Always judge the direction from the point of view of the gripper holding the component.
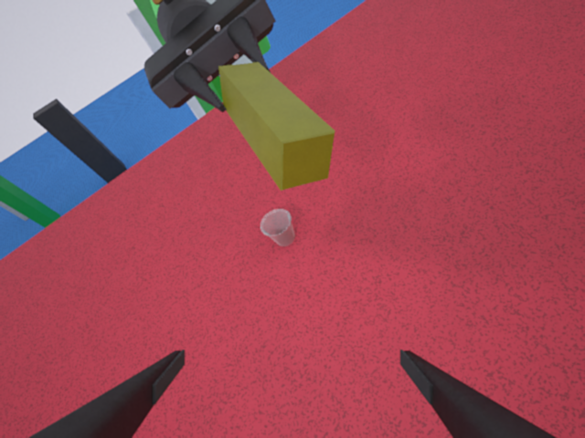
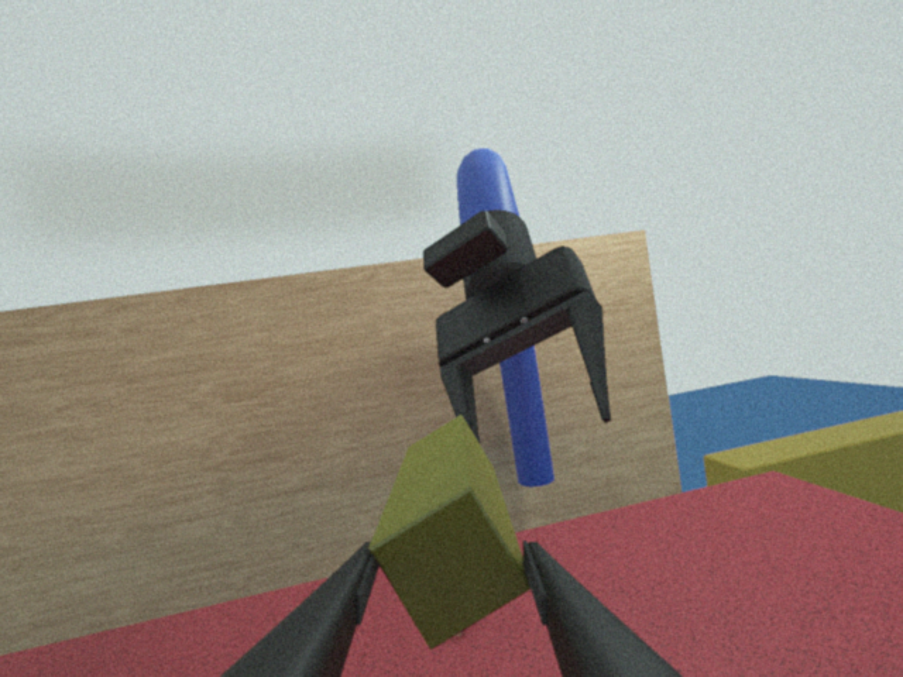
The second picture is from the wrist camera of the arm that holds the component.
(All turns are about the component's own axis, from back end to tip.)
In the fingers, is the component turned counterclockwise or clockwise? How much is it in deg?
31 degrees counterclockwise
